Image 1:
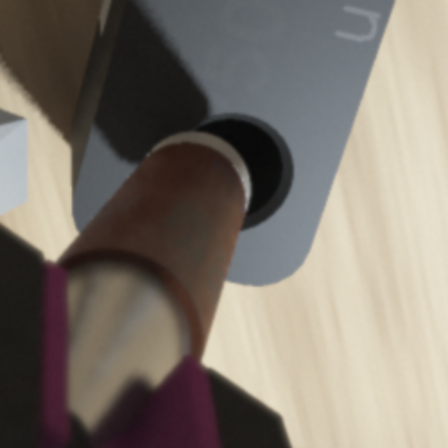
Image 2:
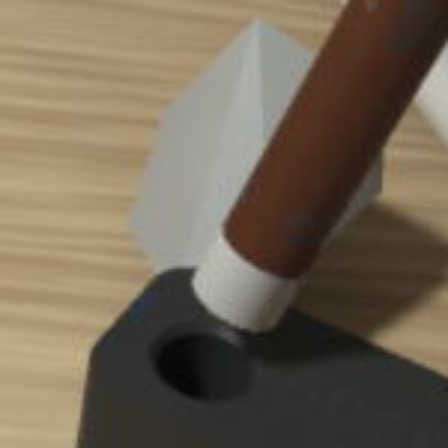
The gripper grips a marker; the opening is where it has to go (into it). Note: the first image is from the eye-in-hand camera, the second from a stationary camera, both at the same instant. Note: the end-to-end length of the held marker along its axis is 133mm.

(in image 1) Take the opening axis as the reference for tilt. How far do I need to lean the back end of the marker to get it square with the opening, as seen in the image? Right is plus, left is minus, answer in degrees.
6°
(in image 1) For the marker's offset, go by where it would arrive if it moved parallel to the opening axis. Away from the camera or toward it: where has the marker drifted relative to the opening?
Toward it
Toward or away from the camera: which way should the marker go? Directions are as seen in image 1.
Away from the camera
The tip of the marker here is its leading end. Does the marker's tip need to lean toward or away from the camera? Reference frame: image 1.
It needs to lean toward the camera.
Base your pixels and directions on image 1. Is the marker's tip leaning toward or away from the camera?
It's leaning away from the camera.
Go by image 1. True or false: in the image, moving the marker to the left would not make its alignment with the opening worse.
False
